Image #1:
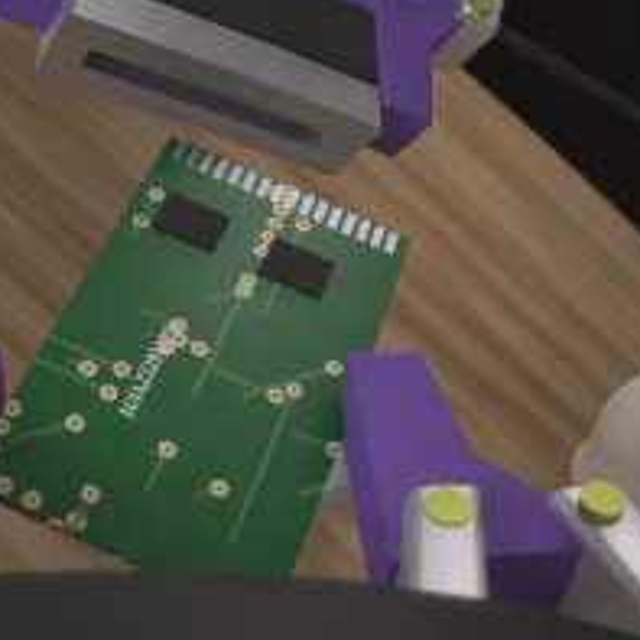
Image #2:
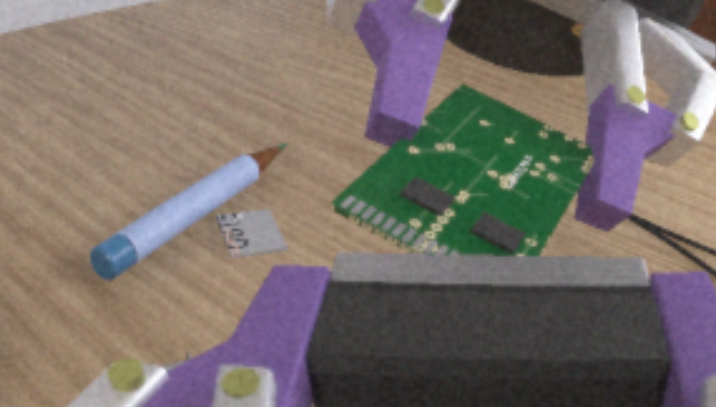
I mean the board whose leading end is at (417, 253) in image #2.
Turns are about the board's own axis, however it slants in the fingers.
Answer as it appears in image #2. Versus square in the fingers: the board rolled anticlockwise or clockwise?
anticlockwise
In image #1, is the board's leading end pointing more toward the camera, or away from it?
away
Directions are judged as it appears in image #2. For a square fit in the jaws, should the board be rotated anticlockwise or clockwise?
clockwise
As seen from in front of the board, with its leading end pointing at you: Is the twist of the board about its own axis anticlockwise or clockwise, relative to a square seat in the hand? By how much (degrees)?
9 degrees anticlockwise
